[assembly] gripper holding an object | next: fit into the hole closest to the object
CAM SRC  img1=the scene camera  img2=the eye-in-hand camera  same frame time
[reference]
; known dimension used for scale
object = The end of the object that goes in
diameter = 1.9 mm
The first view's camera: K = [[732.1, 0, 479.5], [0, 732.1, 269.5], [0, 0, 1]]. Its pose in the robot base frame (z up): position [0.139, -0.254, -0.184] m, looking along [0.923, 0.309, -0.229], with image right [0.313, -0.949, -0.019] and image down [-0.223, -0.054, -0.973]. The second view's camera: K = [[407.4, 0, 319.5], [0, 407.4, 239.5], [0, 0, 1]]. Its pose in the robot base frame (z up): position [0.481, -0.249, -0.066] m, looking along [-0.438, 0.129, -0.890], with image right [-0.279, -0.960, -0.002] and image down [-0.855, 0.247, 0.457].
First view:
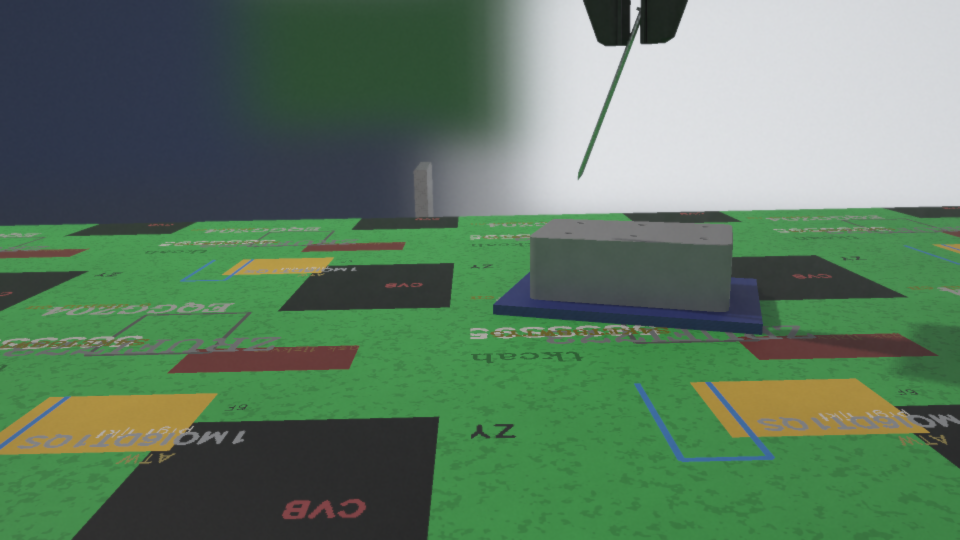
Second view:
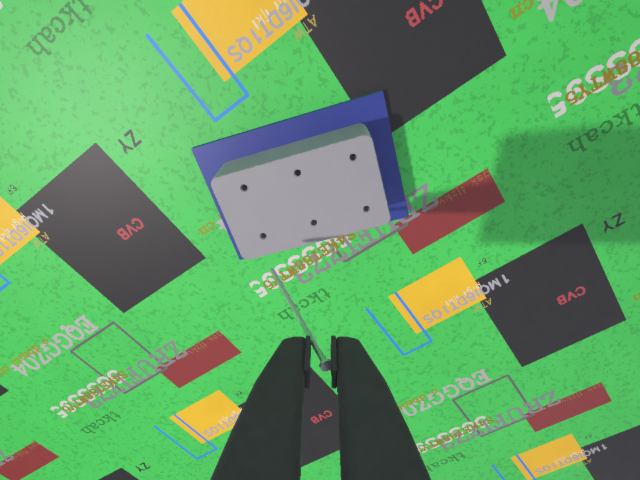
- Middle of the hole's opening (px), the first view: (569, 233)
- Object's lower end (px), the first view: (577, 180)
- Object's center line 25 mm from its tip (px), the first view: (602, 114)
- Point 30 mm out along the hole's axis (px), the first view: (570, 152)
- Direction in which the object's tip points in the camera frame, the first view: [-0.29, 0.86, 0.41]
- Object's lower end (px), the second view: (270, 267)
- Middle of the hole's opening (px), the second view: (263, 236)
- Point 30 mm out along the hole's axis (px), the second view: (253, 270)
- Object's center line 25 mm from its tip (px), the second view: (289, 299)
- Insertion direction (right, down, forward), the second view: [0.00, -0.46, 0.89]
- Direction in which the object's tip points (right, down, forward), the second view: [-0.37, -0.42, 0.83]
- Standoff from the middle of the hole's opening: 21 mm
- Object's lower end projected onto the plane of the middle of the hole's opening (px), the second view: (275, 245)
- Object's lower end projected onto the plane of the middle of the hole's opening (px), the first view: (577, 236)
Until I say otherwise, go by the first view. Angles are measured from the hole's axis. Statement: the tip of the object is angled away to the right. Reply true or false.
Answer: false
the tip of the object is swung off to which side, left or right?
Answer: left
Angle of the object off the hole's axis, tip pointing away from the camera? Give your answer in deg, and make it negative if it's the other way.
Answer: 10
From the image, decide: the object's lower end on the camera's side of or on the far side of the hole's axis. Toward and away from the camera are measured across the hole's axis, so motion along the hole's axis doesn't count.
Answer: Camera's side
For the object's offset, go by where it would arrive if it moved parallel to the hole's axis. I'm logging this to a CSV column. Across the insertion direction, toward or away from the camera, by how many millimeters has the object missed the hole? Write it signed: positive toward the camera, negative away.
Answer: 7
